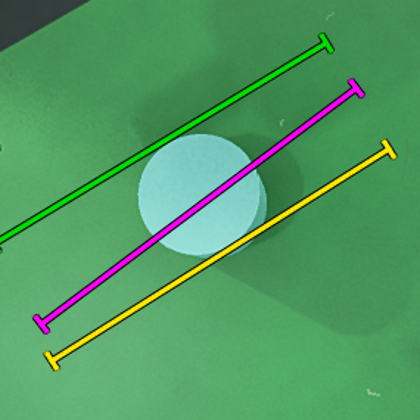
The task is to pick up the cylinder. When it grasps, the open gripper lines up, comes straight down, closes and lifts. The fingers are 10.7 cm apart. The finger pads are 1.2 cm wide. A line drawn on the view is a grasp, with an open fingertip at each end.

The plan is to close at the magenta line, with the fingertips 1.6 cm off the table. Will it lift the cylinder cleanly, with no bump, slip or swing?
Yes
